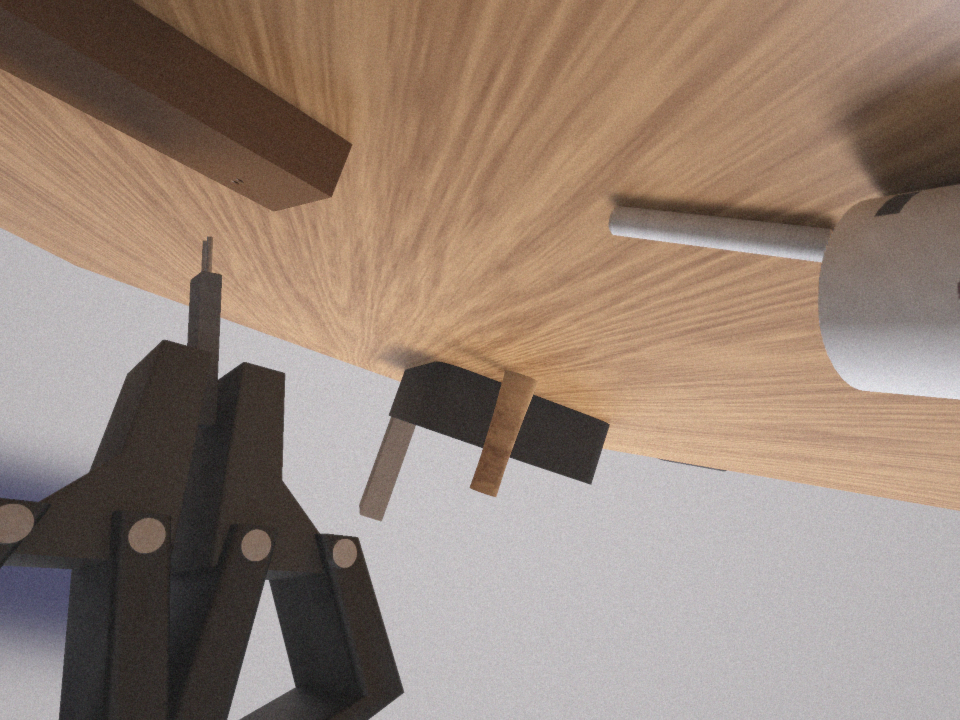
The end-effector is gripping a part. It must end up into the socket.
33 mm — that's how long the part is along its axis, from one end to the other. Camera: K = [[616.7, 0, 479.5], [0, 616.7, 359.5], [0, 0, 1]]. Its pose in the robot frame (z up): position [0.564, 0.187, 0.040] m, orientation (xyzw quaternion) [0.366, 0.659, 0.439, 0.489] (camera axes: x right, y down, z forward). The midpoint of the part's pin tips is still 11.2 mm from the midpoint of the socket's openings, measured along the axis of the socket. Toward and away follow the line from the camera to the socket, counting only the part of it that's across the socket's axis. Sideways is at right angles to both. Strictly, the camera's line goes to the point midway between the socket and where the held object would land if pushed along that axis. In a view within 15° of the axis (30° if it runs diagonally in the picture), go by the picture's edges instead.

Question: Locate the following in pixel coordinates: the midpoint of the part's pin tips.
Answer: (207, 239)

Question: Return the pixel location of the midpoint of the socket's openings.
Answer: (237, 181)

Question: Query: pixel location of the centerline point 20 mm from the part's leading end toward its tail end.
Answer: (202, 349)

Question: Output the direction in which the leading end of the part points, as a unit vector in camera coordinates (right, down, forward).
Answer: [-0.02, -0.99, 0.15]

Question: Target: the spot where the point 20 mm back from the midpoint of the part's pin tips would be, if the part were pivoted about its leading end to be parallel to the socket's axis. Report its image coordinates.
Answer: (163, 343)

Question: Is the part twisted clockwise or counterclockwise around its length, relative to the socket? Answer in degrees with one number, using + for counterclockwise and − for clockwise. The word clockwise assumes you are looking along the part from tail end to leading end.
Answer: 0

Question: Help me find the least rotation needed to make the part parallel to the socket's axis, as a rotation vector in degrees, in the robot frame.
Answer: [19, 6, 0]

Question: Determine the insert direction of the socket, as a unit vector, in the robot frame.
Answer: [0.00, 0.00, -1.00]

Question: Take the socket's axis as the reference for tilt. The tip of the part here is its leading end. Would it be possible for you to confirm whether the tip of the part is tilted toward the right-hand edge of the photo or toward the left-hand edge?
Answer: It is tilted toward the left-hand edge.

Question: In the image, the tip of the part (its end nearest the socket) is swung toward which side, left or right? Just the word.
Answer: left

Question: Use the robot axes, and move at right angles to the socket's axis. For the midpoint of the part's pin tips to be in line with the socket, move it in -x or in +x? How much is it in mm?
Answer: 2.8 mm -x

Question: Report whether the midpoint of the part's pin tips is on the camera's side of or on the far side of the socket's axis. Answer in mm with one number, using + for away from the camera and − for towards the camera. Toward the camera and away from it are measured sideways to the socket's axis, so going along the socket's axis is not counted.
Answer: +3.1

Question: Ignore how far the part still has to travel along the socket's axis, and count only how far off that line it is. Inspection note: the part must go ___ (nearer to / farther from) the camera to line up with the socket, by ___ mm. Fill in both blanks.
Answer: Nearer to, 3.1 mm

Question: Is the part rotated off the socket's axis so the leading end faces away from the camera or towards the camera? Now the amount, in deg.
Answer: 11° away

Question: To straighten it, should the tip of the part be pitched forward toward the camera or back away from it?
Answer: The tip should be pitched forward toward the camera.
